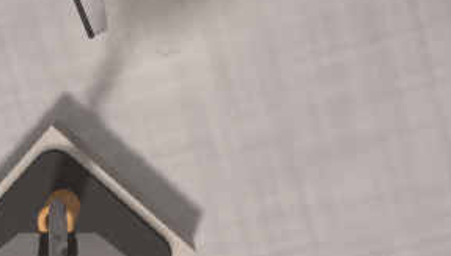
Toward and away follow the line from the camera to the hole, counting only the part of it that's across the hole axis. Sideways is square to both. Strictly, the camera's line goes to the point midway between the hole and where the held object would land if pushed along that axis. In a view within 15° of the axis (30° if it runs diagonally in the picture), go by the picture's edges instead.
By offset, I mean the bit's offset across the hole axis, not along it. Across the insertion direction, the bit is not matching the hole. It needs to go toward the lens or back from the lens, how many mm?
Back from the lens, 4 mm.
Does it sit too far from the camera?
No.
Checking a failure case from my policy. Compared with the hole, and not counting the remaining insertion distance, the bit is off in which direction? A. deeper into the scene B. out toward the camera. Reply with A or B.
B
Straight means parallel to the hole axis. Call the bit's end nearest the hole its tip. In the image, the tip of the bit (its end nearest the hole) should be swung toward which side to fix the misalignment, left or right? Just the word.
right
